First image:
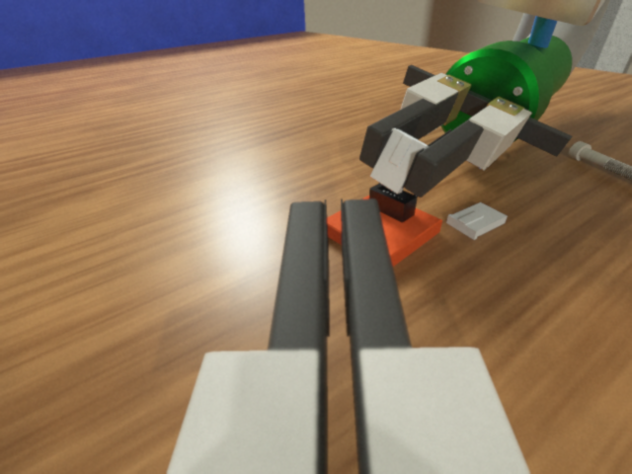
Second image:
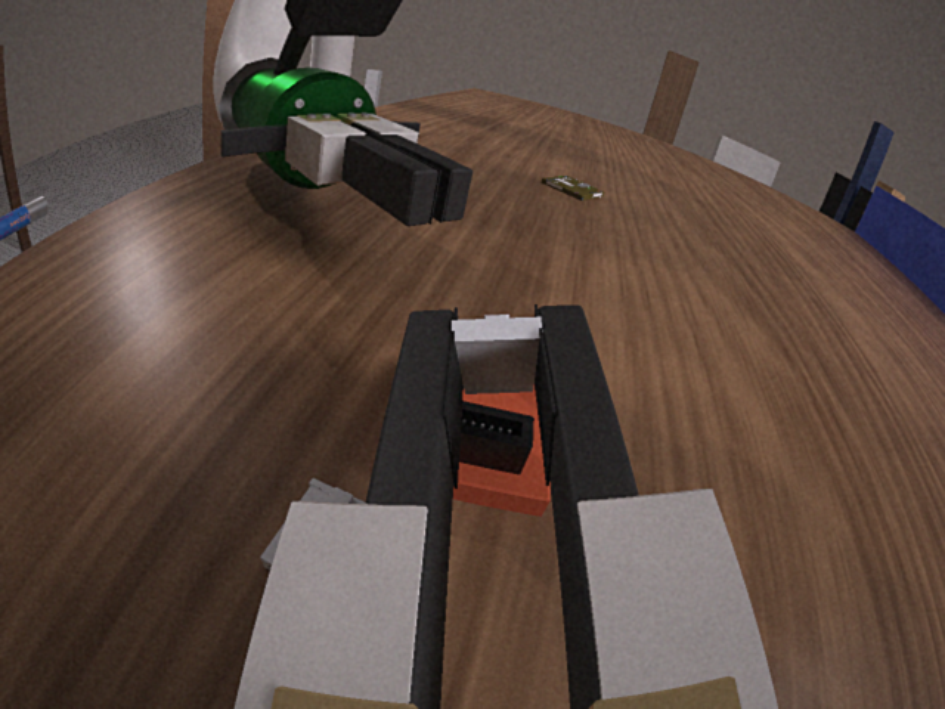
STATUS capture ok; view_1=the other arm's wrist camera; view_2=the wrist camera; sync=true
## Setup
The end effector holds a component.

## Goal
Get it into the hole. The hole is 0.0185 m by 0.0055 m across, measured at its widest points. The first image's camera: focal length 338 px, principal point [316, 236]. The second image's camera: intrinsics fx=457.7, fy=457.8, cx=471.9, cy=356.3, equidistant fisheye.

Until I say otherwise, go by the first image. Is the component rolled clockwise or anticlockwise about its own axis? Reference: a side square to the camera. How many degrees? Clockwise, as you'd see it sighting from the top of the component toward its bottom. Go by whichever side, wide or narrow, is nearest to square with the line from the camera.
clockwise, 19 degrees
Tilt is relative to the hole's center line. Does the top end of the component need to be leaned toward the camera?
Yes
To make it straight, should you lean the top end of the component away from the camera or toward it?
toward
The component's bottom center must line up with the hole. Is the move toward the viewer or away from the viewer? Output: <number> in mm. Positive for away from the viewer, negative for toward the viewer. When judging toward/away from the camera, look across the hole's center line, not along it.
5.4
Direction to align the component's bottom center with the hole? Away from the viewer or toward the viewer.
away
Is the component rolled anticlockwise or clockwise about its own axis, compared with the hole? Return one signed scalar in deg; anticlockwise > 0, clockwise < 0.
9
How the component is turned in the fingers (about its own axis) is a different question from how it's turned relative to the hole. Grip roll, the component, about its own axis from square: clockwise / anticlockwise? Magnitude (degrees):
0 degrees
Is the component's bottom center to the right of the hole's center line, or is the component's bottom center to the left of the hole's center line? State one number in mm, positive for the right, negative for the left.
-4.6
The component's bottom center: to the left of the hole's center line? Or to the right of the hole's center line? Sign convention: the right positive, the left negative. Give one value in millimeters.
-4.6
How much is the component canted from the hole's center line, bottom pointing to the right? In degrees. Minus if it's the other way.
-23
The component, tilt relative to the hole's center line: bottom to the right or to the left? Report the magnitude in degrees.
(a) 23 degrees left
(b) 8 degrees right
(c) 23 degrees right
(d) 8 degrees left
a
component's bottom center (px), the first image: [385, 184]
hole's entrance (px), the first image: [393, 192]
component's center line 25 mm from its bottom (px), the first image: [408, 141]
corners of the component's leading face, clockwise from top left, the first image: [369, 176], [373, 176], [400, 193], [397, 193]
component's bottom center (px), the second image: [498, 385]
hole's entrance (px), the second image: [488, 422]
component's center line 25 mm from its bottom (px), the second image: [496, 334]
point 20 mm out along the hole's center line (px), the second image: [506, 365]
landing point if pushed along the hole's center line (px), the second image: [492, 404]
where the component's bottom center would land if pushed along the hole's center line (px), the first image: [384, 196]
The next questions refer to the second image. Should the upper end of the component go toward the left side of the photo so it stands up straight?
No
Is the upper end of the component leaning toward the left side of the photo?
Yes
